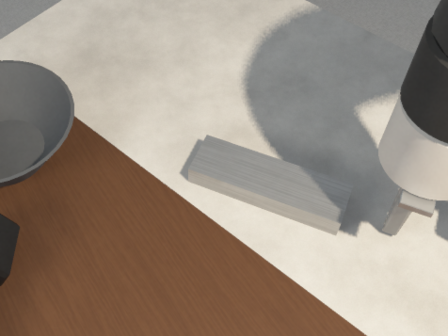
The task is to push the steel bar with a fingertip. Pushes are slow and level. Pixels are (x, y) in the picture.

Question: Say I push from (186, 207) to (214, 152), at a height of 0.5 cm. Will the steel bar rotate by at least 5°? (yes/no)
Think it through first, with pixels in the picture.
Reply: In the picture, it goes mostly up.
The center of mass is at (268, 183).
The push's line passes left of the center of mass.
Pushing up, left of the center of mass, turns it clockwise.
Answer: yes
